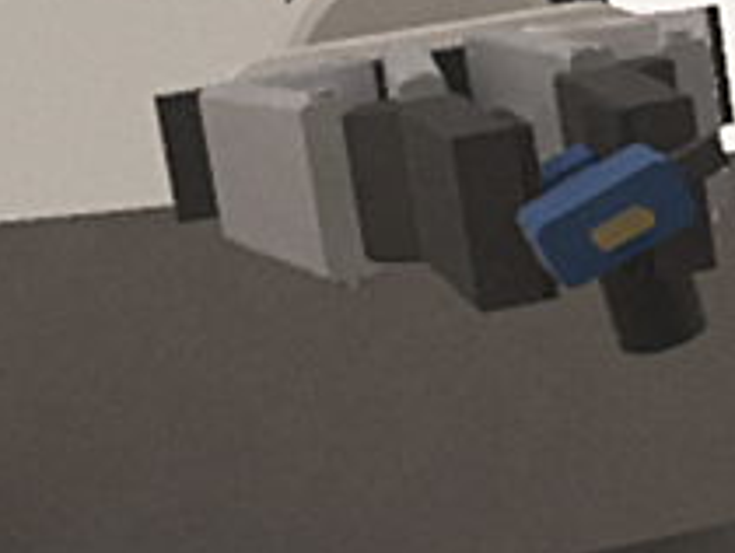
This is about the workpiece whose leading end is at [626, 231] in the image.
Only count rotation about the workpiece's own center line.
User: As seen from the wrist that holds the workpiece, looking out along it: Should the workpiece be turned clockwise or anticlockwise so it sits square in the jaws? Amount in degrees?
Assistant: Anticlockwise, 19.7°
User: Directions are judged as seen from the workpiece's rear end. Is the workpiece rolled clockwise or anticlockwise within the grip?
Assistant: Clockwise
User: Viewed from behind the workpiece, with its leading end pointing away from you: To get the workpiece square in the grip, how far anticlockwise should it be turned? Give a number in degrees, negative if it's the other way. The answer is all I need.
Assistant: 19.7
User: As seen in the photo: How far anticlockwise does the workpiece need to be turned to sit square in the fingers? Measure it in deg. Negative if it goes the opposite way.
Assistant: -19.7
